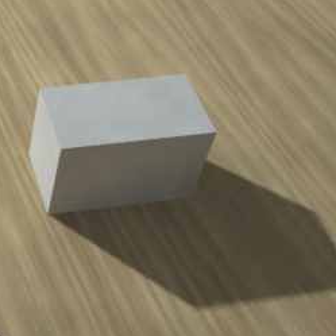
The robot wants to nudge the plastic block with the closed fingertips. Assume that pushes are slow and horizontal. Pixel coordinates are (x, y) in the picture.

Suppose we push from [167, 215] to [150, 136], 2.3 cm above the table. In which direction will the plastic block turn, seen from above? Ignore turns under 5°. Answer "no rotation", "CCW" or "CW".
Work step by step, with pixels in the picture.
In the picture, it goes mostly up.
The center of mass is at [116, 143].
The push's line passes right of the center of mass.
Pushing up, right of the center of mass, turns it counterclockwise.
Answer: CCW
